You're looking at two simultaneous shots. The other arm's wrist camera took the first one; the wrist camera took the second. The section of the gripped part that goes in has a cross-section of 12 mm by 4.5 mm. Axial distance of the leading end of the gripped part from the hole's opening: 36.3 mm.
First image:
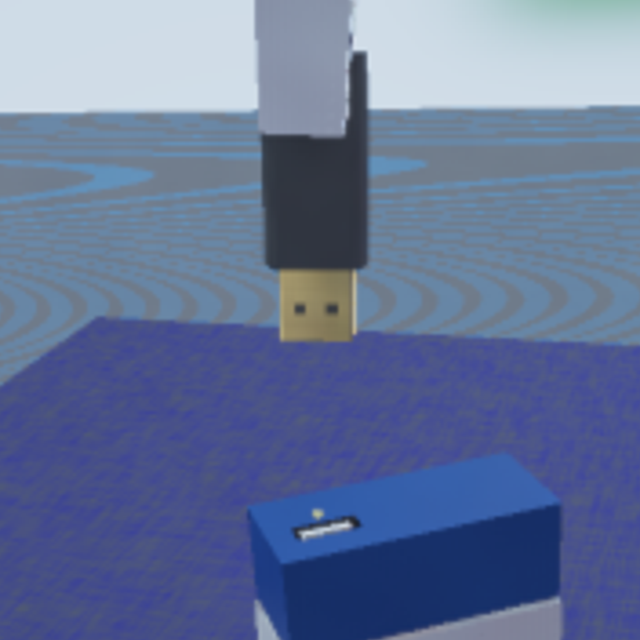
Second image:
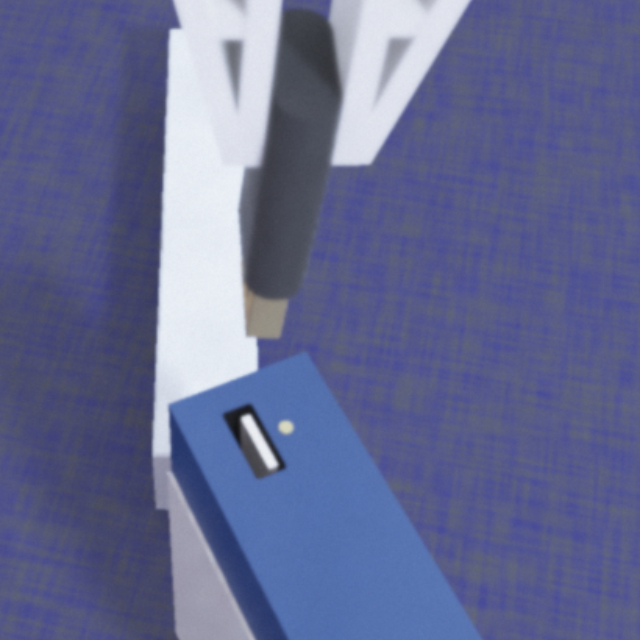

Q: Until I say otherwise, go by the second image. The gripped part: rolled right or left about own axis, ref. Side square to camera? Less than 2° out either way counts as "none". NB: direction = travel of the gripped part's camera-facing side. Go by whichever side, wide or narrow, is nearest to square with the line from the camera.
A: right

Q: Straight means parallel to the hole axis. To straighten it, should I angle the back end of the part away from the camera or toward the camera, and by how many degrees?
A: Away from the camera, 2 degrees

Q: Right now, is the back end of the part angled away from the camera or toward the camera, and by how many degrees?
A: Toward the camera, 2 degrees

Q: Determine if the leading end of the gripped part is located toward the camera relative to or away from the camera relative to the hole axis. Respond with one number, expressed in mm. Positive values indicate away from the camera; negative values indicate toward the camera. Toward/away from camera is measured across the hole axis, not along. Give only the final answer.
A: -0.8

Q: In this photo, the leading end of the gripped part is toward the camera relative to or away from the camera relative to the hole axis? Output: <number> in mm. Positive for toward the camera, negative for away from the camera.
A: 0.8

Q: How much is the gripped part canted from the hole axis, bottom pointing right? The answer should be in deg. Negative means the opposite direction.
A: -5

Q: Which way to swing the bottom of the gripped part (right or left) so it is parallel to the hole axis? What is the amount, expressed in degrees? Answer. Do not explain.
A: right, 5°

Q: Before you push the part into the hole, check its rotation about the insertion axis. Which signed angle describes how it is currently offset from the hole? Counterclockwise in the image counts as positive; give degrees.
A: -22°

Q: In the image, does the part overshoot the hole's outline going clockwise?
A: Yes.

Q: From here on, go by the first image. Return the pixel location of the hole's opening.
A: (326, 527)

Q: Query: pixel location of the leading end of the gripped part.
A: (317, 338)

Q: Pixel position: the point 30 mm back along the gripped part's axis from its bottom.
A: (315, 151)

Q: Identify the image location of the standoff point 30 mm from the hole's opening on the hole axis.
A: (315, 373)

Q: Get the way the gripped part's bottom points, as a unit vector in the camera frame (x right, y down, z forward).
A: [0.02, 0.90, 0.44]

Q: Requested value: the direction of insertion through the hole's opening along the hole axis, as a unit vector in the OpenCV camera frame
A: [0.08, 0.86, 0.51]

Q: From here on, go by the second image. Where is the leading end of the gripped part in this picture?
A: (259, 300)

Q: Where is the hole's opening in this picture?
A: (253, 440)

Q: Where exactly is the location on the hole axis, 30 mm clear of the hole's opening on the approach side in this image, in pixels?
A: (258, 323)

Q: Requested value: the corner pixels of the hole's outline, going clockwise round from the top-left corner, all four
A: (220, 413), (251, 402), (288, 468), (256, 480)

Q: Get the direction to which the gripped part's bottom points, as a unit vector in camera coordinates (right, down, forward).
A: [-0.03, 0.60, 0.80]

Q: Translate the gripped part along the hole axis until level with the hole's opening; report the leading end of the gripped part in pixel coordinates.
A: (253, 445)

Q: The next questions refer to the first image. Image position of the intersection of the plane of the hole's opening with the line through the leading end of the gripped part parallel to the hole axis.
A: (331, 527)
